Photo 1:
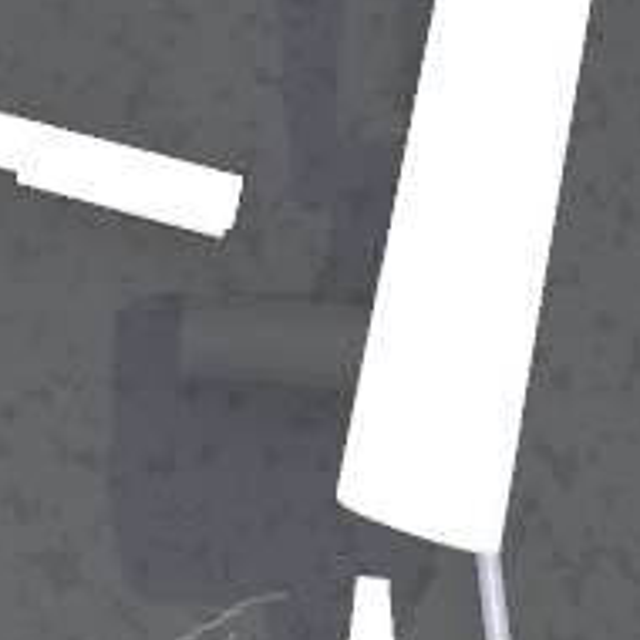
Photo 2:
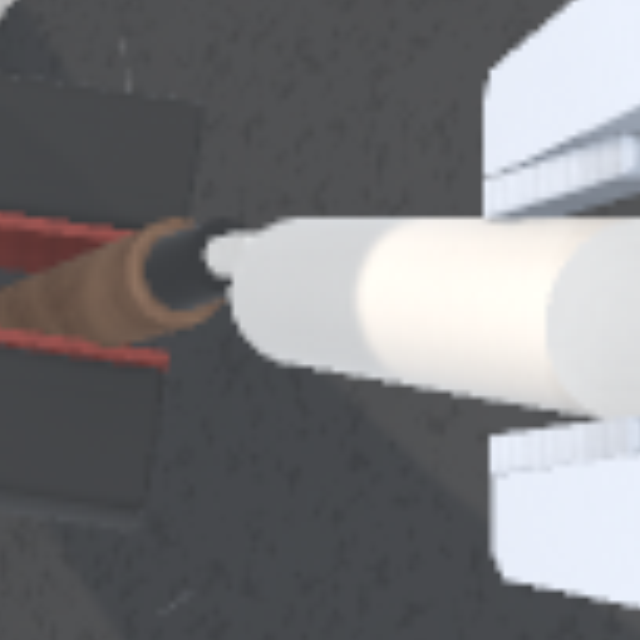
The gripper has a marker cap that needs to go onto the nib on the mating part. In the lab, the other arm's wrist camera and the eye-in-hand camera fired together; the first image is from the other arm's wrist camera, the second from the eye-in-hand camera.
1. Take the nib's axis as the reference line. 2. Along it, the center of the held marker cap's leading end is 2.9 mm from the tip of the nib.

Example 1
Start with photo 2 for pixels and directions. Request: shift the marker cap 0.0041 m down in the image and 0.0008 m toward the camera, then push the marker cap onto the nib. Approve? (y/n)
No. That move goes the wrong way. Tilt the marker cap's rear end 7 degrees up in the image and 9 degrees away from the camera, pivoting on its leading end. Shift the marker cap 0.0041 m up in the image and 0.0008 m toward the camera. Then guide it straight on.
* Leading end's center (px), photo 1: [415, 526]
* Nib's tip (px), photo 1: [372, 577]
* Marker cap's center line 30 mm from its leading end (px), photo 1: [499, 68]
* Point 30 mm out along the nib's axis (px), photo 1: [380, 88]
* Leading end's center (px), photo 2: [299, 291]
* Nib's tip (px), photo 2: [255, 245]
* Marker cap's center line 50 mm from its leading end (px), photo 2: [611, 318]
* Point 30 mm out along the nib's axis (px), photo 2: [458, 171]
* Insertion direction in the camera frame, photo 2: [-0.28, -0.03, 0.96]
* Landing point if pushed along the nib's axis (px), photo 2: [282, 296]
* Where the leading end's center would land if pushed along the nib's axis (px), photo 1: [415, 578]
